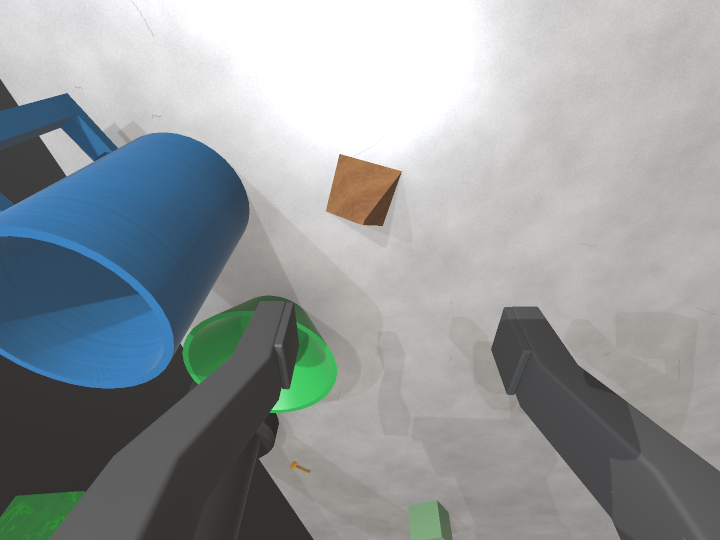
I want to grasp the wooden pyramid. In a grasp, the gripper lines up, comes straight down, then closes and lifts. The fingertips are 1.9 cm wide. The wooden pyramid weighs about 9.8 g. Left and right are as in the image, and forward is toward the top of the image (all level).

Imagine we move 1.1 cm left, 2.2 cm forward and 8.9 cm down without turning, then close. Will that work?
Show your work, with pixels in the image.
Open fingertips: (299, 162) and (431, 164)
Their height above the table: 2.1 cm
Way in: clear.
Between the pads: nothing. They close 0.5 cm to the side of it.
Answer: No

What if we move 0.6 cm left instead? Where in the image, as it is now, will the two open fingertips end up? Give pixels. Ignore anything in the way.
(278, 323) and (477, 328)

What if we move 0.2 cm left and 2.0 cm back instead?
(296, 365) and (478, 369)
